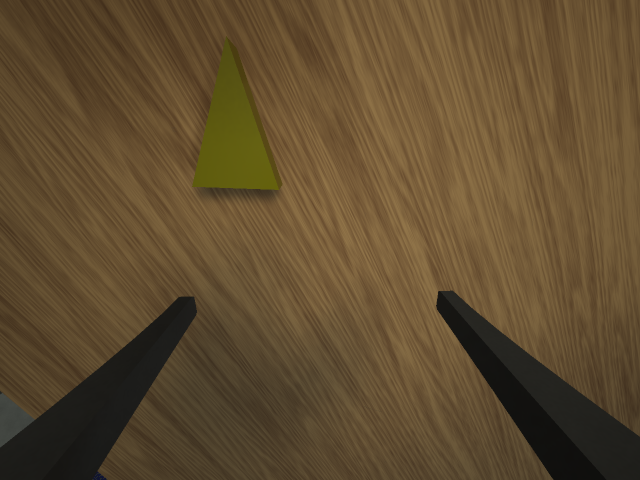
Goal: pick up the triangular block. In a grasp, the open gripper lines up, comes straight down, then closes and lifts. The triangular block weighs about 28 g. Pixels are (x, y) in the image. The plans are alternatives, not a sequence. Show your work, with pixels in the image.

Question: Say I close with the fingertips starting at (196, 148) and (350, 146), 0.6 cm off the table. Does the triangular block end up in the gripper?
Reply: Way in: clear.
The fingers overlap it by 1.3 cm from their tips.
Width at the pads: 3.6 cm
Once gripped, the pads press on it about 20° from head-on.
Weight: about 28 g
Center of mass: (237, 142), 0.3 cm horizontally from the middle of where it's gripped
The pads can hold that.
Answer: Yes

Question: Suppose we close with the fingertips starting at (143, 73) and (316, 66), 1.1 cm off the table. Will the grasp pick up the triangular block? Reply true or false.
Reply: Way in: clear.
The fingers overlap it by 0.8 cm from their tips.
Width at the pads: 1.0 cm
Once gripped, the pads press on it about 20° from head-on.
Weight: about 28 g
Center of mass: (237, 142), 3.5 cm horizontally from the middle of where it's gripped
The pads can hold that.
Answer: true

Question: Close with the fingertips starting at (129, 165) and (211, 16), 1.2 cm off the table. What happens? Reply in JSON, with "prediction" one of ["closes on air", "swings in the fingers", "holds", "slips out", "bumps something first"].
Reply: Way in: clear.
Between the pads: nothing. They close 0.8 cm to the side of it.
Answer: {"prediction": "closes on air"}
